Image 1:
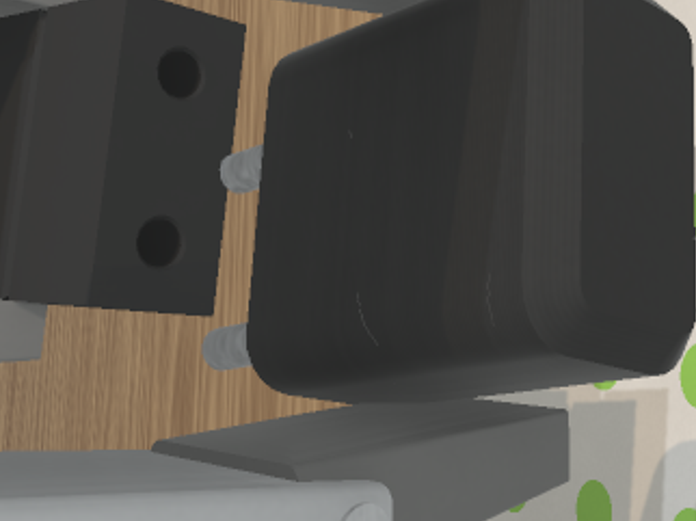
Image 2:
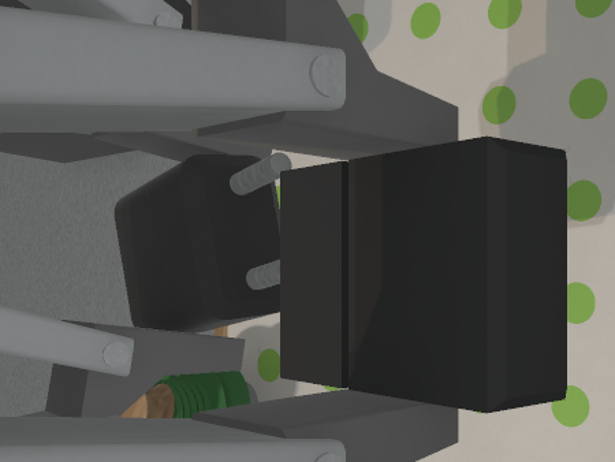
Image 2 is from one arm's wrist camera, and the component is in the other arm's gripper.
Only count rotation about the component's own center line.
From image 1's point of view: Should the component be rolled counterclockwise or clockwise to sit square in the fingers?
counterclockwise
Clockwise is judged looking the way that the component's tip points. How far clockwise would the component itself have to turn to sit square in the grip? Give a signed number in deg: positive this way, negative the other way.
-14
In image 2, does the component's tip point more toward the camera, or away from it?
toward
